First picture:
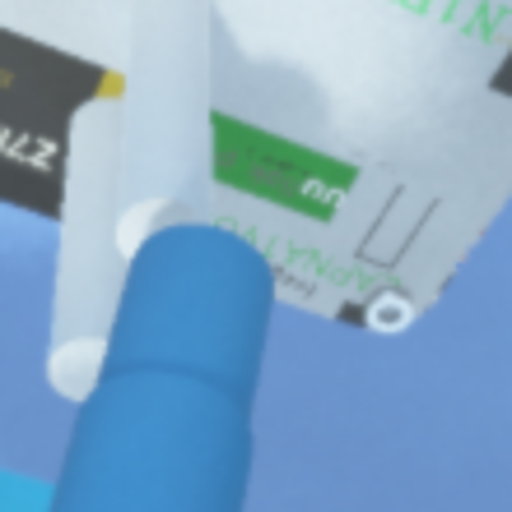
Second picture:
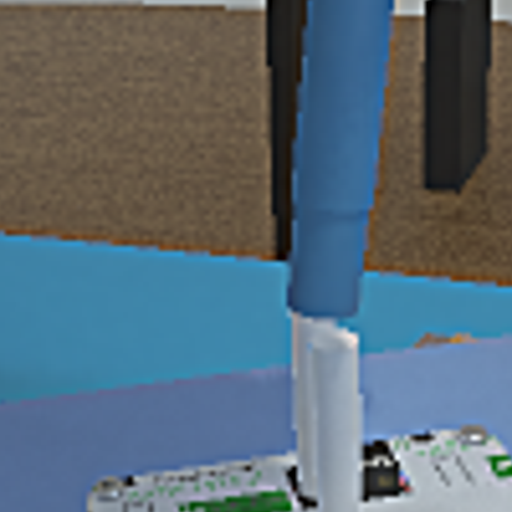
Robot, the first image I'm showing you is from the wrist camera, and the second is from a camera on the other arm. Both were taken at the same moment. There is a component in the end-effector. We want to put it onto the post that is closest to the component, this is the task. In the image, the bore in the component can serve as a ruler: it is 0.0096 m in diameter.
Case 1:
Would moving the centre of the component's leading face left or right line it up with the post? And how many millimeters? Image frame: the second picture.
Right, 2.0 mm
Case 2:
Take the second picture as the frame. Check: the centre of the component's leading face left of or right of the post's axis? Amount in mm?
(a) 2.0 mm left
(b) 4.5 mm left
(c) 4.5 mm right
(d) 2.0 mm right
a
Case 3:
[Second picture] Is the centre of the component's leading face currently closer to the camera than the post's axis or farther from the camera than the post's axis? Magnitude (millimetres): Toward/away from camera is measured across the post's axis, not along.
Closer, 3.3 mm
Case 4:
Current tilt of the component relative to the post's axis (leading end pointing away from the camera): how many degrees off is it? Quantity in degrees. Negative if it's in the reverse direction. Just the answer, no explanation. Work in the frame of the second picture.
-6
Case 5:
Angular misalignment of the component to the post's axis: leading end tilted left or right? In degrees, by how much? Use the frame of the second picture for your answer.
Left, 6°
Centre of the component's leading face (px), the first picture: (202, 279)
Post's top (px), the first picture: (164, 237)
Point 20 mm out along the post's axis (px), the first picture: (160, 381)
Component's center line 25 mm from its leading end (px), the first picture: (154, 482)
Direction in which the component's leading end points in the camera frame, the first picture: [0.11, -0.74, 0.66]
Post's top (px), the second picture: (334, 340)
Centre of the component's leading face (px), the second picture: (322, 308)
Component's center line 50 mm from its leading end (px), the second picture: (348, 31)
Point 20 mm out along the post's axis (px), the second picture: (332, 239)
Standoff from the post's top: 8.0 mm
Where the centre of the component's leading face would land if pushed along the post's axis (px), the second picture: (323, 348)
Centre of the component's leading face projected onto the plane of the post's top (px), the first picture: (202, 225)
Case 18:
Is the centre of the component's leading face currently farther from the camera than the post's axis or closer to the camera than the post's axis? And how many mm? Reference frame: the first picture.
Closer, 1.5 mm
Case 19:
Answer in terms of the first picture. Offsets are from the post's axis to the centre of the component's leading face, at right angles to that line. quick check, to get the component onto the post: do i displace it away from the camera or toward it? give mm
away from the camera, 1.5 mm
